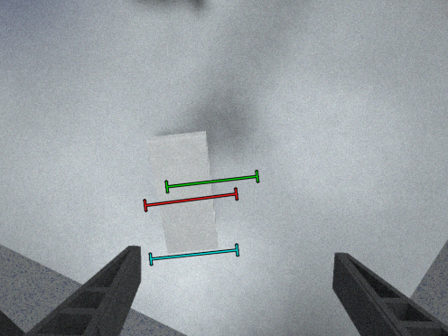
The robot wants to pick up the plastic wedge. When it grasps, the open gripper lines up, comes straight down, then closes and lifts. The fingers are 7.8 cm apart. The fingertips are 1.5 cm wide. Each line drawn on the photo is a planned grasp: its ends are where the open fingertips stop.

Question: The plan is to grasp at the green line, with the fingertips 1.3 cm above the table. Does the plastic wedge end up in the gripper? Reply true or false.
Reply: false
